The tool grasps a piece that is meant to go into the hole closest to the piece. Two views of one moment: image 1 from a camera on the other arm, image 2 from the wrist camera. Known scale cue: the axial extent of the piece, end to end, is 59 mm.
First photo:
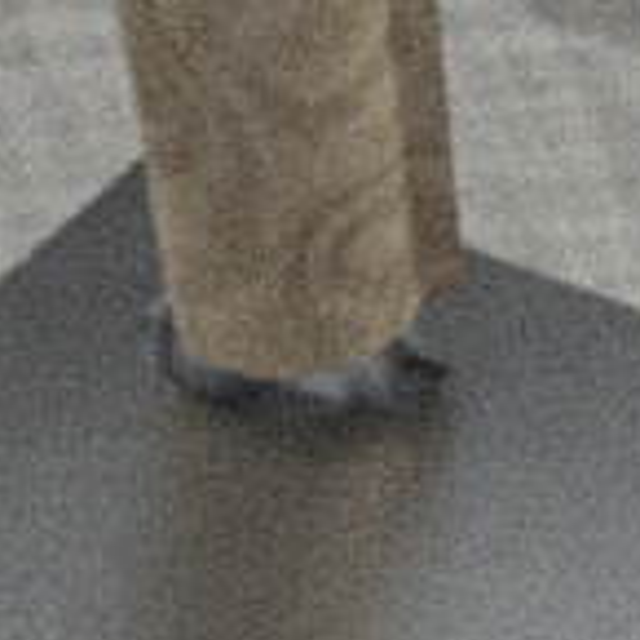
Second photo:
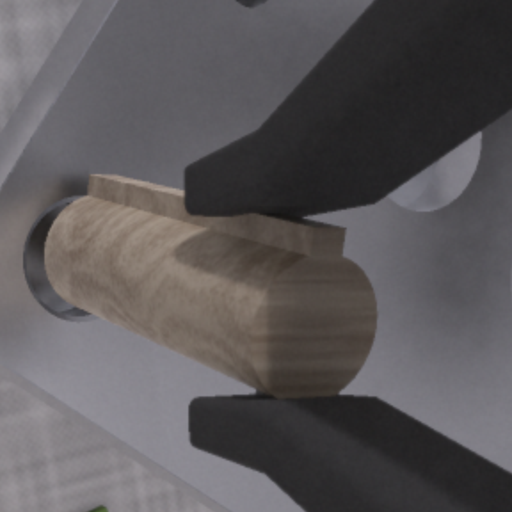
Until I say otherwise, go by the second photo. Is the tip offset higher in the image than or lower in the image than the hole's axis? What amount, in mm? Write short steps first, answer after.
Tip at (96, 252), hole at (81, 259)
Gap along the axis ≈ 4.2 mm
Pushed straight in, it lands at (86, 251)
Its miss has a component of 8.3 px toward the top of the picture
Scale that way ≈ 5.83 px/mm
Offset = 8.3 / 5.83 = 1.4 mm
=> higher, 1.4 mm
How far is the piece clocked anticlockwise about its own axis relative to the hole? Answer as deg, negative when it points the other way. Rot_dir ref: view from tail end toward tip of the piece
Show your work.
Across its tip, its midline runs from (91, 317) to (102, 184)
Matched to the hole, that would run from (59, 308) to (133, 196)
So it's rolled about 33° anticlockwise
=> 33
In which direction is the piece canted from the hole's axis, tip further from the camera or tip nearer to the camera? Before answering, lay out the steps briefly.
If it were straight, the piece would be seen about 25° from end-on
It's seen about 30° from end-on
Its tail end leans 30 - 25 = 5° further from the camera, so its tip points nearer to the camera
=> nearer
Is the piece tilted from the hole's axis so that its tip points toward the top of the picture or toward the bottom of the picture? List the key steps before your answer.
Tip at (96, 252)
50 mm back along its center line: (272, 315)
If it were straight, that would be at (256, 260)
The difference has a component of 53.7 px toward the bottom of the picture
At about 7.66 px/mm, that's 53.7 / 7.66 = 7.0 mm
Its tail end leans asin(7.0 / 50) = 8° that way, so its tip points toward the top of the picture
=> up
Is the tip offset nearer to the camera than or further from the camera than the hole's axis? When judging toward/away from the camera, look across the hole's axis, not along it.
further
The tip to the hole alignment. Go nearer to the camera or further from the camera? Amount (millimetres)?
nearer, 0.8 mm
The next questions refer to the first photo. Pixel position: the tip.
(297, 294)
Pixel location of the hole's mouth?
(278, 334)
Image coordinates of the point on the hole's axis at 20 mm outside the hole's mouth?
(282, 100)
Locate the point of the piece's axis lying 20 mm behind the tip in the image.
(264, 67)
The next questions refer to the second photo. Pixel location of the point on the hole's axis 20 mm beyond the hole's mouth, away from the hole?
(132, 263)
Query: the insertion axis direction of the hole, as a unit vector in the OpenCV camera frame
[-0.39, -0.13, 0.91]
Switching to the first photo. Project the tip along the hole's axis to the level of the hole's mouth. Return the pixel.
(296, 340)
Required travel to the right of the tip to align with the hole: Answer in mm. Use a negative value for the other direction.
-1.4
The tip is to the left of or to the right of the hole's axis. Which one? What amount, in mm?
right, 1.4 mm
